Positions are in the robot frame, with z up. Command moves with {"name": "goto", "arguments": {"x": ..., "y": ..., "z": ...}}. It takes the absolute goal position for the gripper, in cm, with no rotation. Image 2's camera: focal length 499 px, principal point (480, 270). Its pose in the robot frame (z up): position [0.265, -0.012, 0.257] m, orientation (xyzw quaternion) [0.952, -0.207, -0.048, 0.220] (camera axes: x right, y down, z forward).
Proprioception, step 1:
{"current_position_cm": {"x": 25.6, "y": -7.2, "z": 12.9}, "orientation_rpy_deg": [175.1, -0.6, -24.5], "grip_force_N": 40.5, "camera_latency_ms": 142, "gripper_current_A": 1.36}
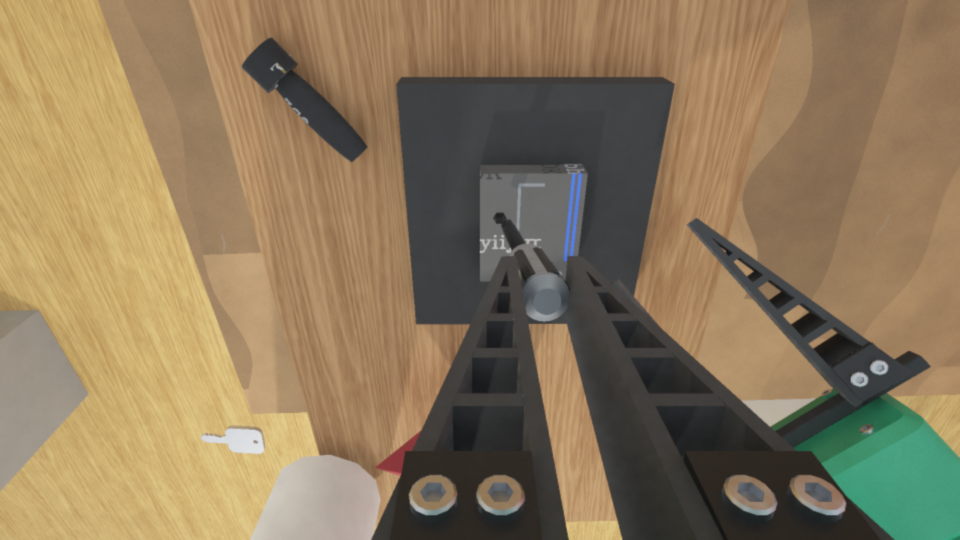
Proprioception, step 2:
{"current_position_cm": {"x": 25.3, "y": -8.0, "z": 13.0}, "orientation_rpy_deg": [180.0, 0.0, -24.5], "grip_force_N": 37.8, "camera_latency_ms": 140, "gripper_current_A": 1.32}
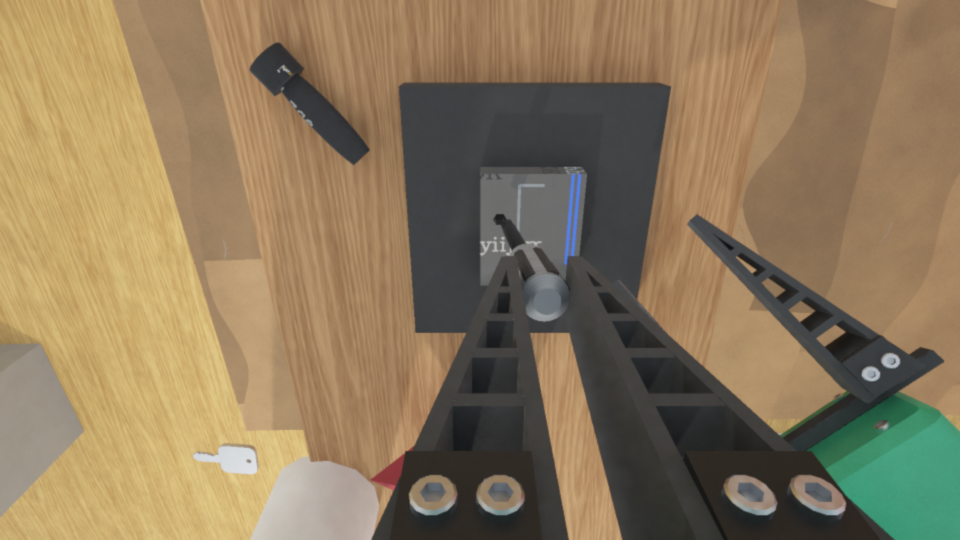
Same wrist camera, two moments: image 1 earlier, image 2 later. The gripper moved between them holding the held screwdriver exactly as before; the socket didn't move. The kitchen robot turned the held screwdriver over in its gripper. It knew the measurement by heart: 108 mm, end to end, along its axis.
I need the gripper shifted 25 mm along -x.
{"name": "goto", "arguments": {"x": 22.8, "y": -8.0, "z": 13.0}}
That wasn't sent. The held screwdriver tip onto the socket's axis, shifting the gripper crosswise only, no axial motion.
{"name": "goto", "arguments": {"x": 25.0, "y": -7.9, "z": 13.0}}
